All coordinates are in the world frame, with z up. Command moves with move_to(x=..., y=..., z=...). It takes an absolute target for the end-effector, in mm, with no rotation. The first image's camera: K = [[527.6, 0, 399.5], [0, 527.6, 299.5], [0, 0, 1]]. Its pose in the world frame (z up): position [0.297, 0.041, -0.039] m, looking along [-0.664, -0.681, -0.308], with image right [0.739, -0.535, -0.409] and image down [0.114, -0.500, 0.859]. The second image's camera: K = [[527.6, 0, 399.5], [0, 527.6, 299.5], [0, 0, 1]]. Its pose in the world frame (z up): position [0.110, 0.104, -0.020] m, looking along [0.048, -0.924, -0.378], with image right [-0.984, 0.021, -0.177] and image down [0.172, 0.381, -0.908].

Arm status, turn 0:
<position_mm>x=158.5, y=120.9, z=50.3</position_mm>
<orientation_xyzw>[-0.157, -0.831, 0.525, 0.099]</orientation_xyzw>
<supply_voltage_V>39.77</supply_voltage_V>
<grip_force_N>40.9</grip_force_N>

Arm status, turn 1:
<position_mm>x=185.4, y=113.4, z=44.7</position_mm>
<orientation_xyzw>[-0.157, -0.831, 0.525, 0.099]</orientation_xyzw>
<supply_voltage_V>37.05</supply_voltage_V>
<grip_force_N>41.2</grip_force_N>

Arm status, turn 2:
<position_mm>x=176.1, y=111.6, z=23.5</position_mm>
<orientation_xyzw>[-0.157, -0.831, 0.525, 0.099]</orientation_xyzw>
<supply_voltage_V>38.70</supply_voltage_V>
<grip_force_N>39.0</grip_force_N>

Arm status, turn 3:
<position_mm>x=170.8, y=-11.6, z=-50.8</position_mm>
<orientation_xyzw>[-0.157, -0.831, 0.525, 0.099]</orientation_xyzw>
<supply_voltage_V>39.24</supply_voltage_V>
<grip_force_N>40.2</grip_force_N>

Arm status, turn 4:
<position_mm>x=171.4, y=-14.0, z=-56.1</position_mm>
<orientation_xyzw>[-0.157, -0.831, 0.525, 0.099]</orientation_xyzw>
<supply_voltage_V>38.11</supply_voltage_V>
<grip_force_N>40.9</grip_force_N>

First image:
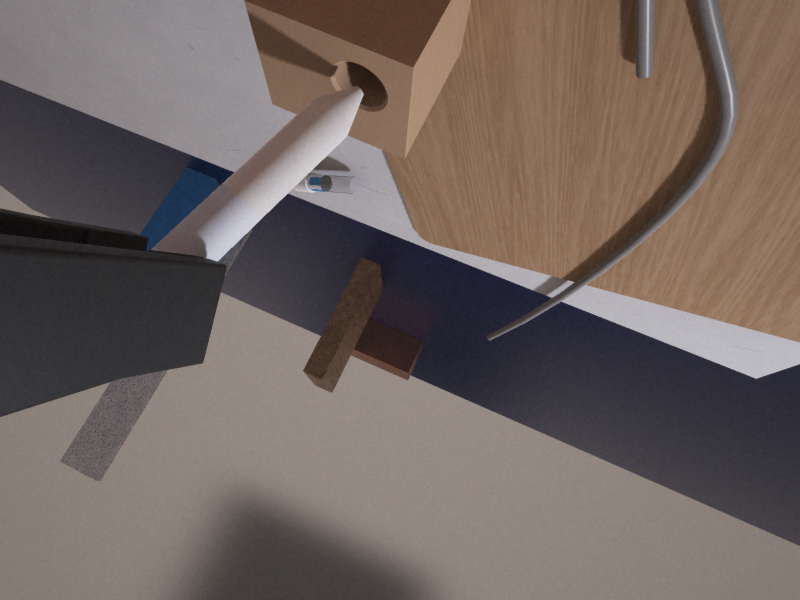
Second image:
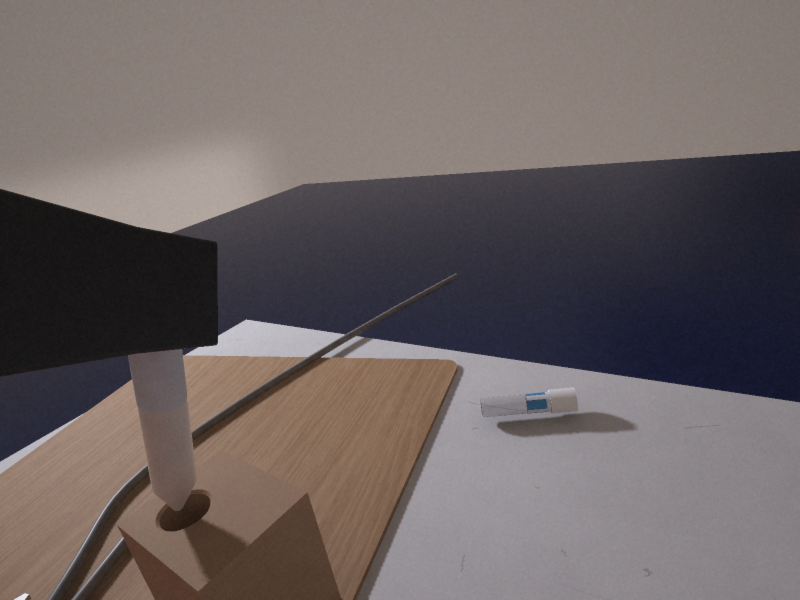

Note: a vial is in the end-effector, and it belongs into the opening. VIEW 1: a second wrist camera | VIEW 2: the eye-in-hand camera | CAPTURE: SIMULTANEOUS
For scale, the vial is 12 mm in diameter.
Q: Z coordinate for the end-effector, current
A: -56.1
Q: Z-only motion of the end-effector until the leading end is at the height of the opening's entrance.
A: move_to(x=171.4, y=-14.0, z=-57.7)
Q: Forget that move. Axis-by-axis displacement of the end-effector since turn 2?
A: x=-4.7, y=-125.6, z=-79.6
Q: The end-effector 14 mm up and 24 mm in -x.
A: move_to(x=147.4, y=-14.0, z=-42.1)
